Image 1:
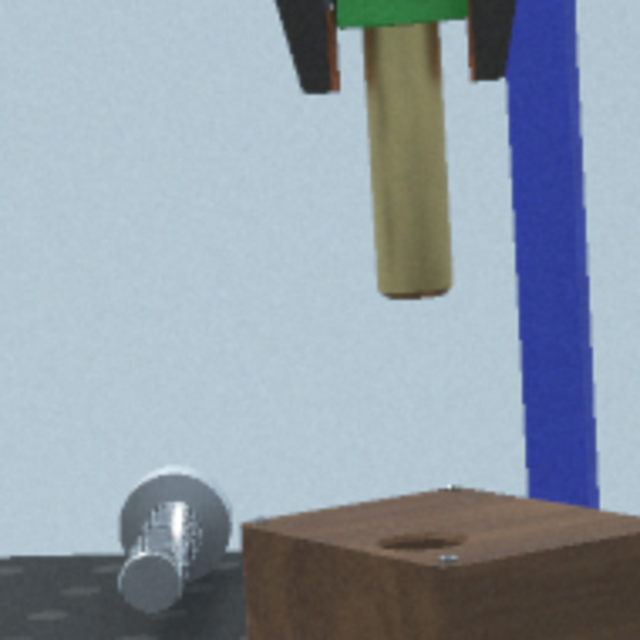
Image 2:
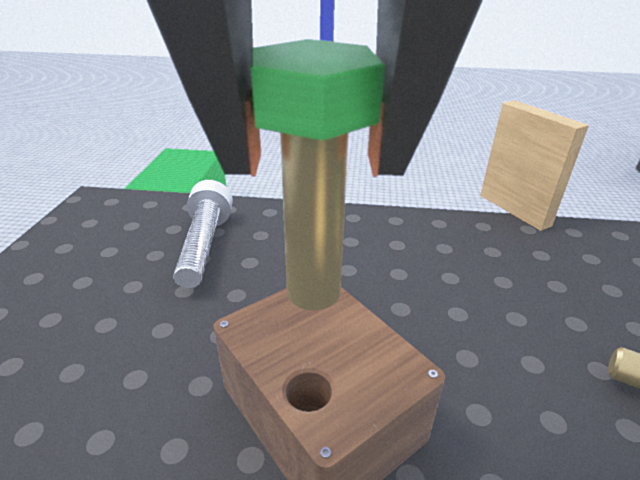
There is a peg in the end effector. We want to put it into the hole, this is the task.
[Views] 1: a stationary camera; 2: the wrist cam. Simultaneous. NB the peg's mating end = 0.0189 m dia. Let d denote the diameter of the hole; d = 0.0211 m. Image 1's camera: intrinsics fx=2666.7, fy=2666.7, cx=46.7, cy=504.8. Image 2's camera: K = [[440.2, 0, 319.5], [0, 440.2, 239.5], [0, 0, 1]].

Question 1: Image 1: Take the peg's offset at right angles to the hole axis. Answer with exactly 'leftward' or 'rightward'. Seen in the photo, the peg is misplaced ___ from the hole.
rightward
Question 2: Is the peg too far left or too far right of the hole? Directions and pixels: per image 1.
right
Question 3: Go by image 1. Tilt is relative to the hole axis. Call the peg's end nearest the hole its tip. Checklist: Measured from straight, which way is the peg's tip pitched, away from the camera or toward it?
The tip is pitched 2° away from the camera.
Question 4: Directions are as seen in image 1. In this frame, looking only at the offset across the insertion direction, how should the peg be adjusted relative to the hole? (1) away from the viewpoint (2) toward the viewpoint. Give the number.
1
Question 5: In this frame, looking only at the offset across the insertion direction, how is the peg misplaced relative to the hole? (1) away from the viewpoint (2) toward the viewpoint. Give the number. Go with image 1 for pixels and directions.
2
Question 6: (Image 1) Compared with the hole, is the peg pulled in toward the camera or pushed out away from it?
Pulled in
